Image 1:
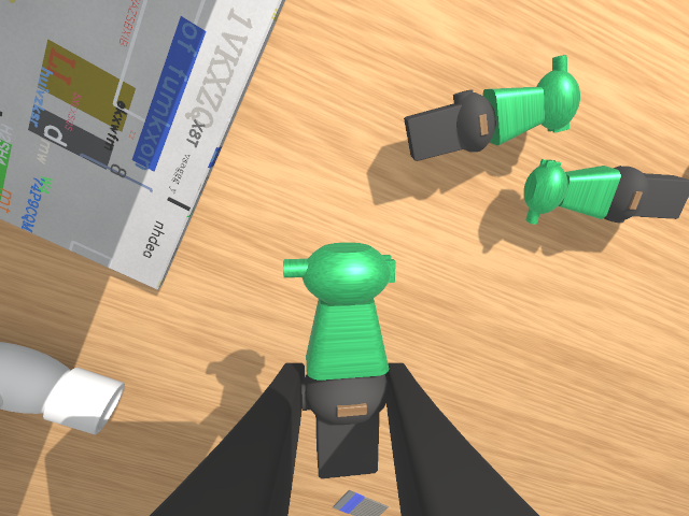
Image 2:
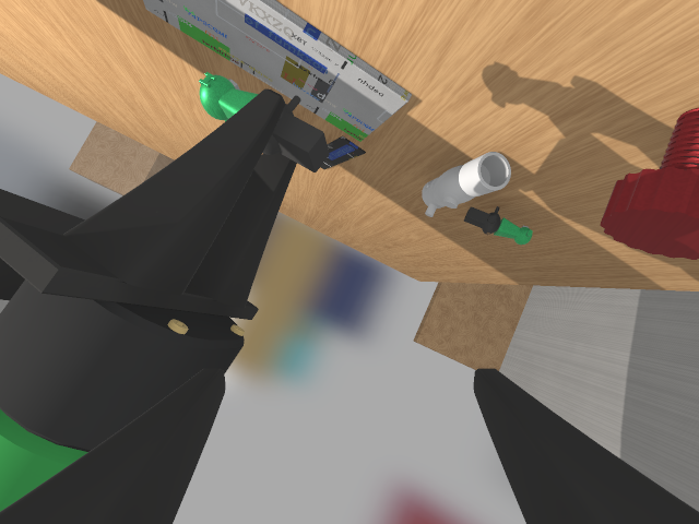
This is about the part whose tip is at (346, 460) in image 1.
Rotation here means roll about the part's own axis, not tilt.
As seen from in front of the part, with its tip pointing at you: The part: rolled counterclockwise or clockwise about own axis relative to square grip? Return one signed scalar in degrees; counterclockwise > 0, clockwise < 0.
-7.0
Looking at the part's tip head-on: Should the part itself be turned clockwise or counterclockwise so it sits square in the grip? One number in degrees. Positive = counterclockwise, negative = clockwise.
+7.0
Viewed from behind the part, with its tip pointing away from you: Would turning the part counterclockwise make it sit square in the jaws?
No
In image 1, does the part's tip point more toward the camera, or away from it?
Away
